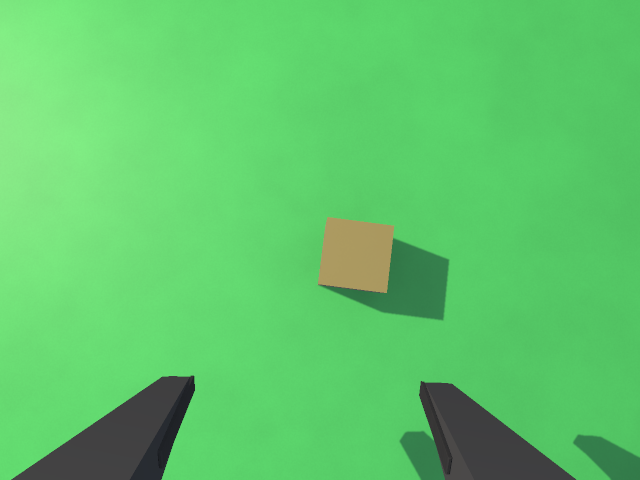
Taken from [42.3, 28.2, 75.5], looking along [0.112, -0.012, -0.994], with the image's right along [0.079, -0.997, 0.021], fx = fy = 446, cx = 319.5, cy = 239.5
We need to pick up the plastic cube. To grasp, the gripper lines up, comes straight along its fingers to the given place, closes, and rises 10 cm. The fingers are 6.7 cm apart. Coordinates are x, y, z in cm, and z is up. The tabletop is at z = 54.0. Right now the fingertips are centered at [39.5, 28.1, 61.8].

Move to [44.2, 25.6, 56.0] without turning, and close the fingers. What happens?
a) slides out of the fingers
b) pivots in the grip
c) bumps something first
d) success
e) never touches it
d

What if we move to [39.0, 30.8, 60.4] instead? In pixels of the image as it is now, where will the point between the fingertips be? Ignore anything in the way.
[223, 384]

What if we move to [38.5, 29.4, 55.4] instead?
[276, 373]
